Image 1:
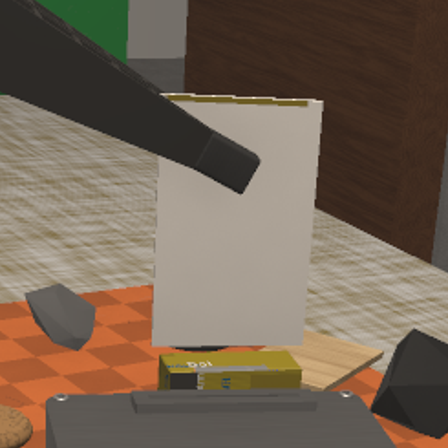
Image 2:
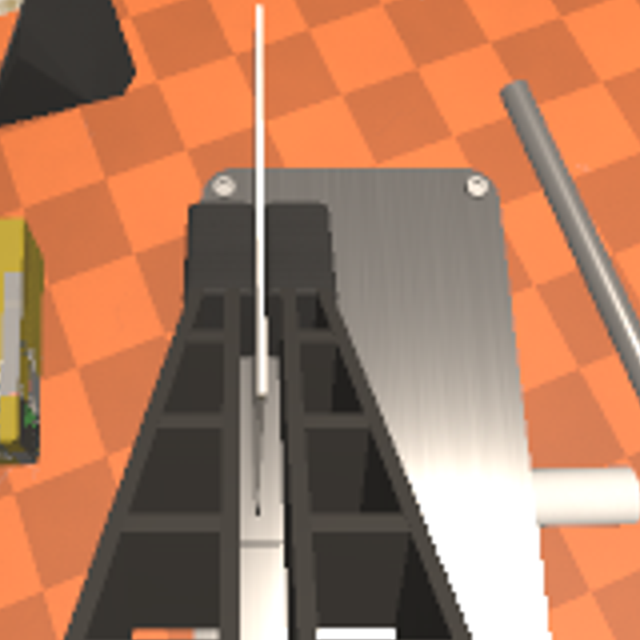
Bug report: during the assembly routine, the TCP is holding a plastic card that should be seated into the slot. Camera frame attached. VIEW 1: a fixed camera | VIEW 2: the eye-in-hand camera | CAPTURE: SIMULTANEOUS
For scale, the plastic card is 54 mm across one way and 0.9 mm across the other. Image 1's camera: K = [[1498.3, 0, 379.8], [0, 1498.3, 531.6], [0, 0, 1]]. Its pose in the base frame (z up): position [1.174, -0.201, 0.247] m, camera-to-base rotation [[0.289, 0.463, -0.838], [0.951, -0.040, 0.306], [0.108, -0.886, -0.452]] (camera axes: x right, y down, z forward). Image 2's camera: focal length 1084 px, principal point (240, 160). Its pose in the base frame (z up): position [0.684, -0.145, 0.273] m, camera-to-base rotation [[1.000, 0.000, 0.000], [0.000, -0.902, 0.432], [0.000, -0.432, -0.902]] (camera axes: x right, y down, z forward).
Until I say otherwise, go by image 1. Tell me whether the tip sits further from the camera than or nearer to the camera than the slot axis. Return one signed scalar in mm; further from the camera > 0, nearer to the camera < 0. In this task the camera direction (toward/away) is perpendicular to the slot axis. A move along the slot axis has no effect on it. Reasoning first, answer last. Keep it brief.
Image 1: tip at (228, 345), slot at (225, 396)
Image 2: tip at (255, 359), slot at (253, 382)
Let g be the gap along the axis, d the offset away from image 1's camera, and s the offset to the right in image 1
s ≈ -0.2 mm
In image 1 it looks 17.6 mm out along the axis: 0.93 g + 0.38 d = 17.6
In image 2 it looks 0.0 mm across the axis (right is positive): -0.98 d + 0.18 s = 0.0
Solving: g = 18.9 mm, d = 0.0 mm
=> 0.0

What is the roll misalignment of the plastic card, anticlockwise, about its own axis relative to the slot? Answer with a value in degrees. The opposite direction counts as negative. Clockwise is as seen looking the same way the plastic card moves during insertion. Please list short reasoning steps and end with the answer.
Across its tip, its midline runs from (155, 346) to (298, 345)
Matched to the slot, that would run from (155, 346) to (298, 345)
So it's rolled about 0°
=> 0
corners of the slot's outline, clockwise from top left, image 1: (149, 396), (297, 394), (298, 396), (150, 398)
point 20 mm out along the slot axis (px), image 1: (228, 343)
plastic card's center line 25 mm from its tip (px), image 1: (232, 277)
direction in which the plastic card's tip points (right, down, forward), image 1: [-0.10, 0.89, 0.45]
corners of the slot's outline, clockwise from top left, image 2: (249, 264), (257, 264), (259, 512), (250, 512)
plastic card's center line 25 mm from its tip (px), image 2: (256, 323)
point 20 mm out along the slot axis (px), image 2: (255, 357)
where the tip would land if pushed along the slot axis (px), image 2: (253, 383)
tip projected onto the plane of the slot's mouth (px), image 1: (224, 396)
